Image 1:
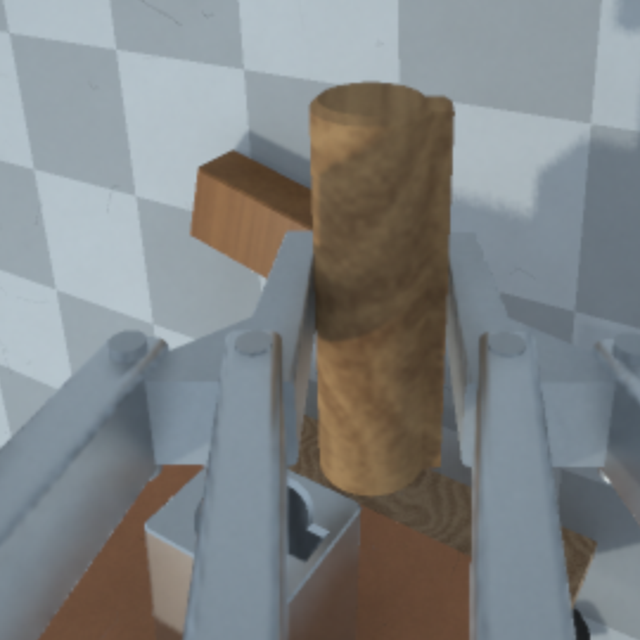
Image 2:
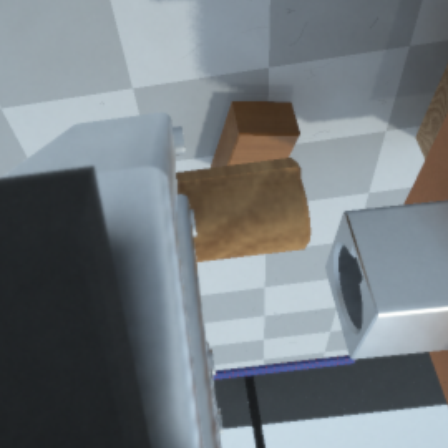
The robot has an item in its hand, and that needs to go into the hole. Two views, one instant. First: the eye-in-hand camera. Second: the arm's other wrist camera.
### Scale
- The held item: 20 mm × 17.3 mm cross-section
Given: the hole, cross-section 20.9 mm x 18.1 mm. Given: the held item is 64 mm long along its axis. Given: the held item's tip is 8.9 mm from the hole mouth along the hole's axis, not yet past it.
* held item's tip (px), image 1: [371, 462]
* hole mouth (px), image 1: [254, 514]
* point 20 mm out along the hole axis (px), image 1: [251, 420]
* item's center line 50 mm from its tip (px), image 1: [371, 191]
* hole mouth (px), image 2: [347, 287]
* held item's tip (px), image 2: [302, 208]
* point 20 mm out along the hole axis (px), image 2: [257, 296]
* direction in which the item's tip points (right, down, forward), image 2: [0.99, -0.13, -0.06]
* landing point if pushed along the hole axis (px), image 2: [343, 204]
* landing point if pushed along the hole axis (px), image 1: [369, 502]
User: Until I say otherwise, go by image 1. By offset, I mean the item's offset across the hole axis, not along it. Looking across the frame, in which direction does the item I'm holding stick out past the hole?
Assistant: To the right.
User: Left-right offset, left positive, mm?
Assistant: -19.5 mm
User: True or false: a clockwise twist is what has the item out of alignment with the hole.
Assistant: False
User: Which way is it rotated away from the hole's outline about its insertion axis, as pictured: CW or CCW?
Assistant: CCW
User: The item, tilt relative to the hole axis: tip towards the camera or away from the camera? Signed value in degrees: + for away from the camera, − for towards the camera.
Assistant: -1
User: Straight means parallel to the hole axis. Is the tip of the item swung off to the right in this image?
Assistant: Yes.
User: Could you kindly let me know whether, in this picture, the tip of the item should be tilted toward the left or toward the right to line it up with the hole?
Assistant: The tip should be tilted toward the left.
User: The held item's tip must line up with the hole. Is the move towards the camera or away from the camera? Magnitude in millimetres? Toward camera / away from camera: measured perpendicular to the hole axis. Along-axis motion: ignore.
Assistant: towards, 2.0 mm
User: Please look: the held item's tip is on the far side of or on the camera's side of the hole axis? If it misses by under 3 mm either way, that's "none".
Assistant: none
